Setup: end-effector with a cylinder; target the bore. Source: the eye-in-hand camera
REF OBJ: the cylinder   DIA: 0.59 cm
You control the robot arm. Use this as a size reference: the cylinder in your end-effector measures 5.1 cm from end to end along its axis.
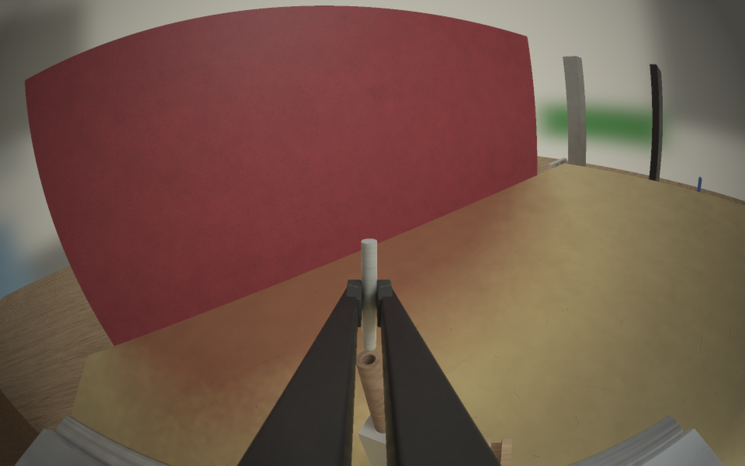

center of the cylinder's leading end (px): [369, 350]
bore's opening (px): [368, 358]
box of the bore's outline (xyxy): [361, 353, 375, 364]
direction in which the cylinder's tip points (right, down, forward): [0.00, 0.96, 0.28]
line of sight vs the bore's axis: 43.4 degrees
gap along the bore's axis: 3 mm
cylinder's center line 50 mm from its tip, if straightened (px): [348, 250]
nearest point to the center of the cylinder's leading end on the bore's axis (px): [367, 354]
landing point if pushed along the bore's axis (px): [370, 354]
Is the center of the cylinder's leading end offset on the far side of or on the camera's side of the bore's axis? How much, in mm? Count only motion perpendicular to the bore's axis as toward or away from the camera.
far side, 2 mm
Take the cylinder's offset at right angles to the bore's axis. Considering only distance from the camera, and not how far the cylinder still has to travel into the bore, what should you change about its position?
Move it closer to the camera
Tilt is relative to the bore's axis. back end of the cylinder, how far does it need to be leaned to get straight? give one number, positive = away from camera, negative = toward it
-4.7°
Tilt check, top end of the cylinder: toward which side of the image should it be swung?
Left
